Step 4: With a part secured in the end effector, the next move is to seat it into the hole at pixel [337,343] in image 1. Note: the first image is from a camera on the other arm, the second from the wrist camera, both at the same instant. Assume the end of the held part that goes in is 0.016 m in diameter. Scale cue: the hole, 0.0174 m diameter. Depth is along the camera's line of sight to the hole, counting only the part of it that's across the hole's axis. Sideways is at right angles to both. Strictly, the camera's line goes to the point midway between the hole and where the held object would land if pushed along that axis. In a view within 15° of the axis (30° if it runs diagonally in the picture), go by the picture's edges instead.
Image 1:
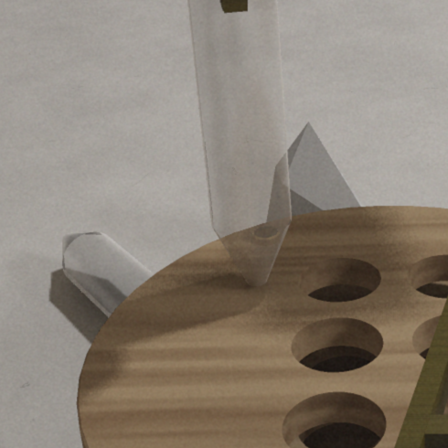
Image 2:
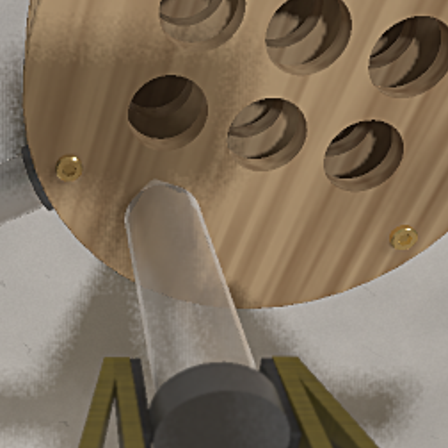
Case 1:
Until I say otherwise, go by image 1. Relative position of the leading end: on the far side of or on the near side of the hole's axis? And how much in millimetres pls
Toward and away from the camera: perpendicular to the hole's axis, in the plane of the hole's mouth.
Far side, 22.3 mm
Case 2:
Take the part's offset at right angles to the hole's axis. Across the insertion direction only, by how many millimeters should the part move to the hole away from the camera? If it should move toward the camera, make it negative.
-22.3 mm
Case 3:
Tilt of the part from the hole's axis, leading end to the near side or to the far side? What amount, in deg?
0°
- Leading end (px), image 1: [257, 281]
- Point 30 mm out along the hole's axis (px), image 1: [330, 202]
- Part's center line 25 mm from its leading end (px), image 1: [247, 172]
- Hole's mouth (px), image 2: [266, 135]
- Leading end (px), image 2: [154, 187]
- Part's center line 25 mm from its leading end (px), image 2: [169, 244]
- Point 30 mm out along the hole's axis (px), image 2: [305, 199]
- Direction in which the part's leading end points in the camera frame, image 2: [0.02, -0.53, 0.84]
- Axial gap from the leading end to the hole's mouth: 1.5 mm
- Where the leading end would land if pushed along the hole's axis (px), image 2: [153, 184]
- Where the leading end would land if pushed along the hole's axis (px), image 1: [257, 287]
